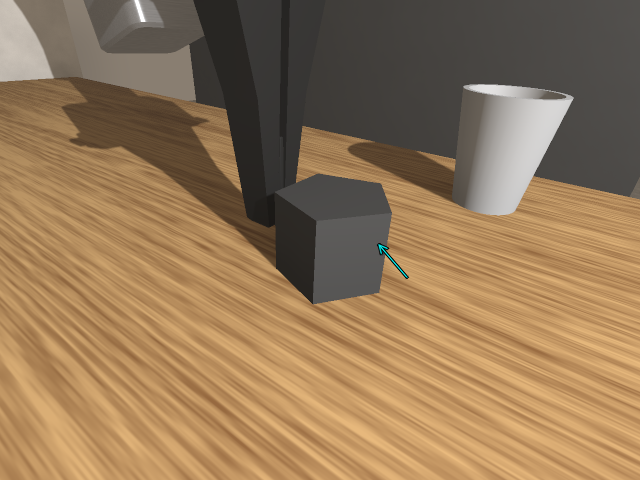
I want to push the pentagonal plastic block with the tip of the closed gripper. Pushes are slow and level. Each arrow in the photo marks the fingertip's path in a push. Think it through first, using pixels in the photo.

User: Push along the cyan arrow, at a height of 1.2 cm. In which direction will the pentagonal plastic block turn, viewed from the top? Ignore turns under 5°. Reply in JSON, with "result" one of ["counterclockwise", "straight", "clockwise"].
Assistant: Center of mass: (333, 235)
Path: (407, 277) to (379, 245)
Looking along the push, its line passes 2.4 cm right of the center of mass.
Pushing on the right turns it counterclockwise.
Answer: {"result": "counterclockwise"}
